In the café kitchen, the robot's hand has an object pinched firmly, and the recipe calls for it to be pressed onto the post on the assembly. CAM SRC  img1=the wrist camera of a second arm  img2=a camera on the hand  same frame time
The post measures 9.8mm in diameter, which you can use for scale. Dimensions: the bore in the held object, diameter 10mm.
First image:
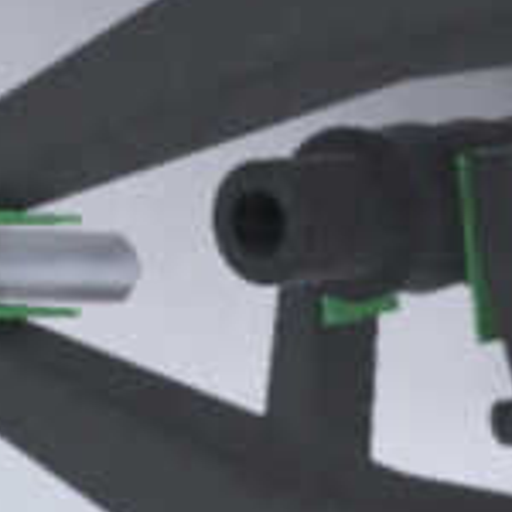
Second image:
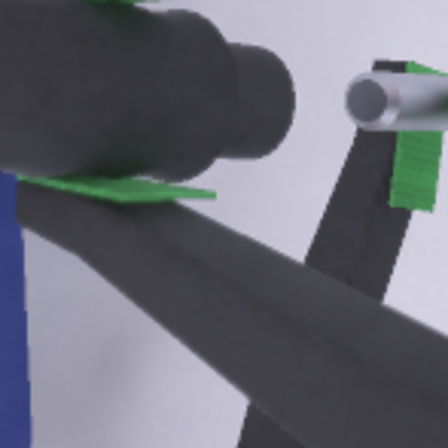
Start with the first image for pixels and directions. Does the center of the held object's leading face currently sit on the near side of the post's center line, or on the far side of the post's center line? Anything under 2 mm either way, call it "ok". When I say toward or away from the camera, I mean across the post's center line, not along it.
ok
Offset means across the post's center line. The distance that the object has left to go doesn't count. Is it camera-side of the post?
Yes.
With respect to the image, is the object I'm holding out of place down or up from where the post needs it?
up
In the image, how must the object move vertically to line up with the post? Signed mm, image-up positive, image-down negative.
-7.1 mm
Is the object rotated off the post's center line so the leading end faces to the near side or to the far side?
near side
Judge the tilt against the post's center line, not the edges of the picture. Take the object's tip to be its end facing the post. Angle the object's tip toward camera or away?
away
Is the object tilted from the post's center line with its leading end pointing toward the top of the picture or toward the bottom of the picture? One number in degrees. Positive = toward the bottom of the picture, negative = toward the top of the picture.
7
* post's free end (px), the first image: (123, 268)
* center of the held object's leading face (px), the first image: (256, 223)
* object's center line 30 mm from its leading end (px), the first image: (414, 207)
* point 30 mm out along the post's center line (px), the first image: (302, 274)
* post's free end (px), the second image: (366, 100)
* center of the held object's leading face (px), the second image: (250, 102)
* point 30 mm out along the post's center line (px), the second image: (252, 97)
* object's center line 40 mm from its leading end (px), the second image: (41, 83)
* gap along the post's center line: 20.9 mm
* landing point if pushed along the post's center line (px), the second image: (326, 104)
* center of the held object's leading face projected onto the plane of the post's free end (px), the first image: (129, 216)
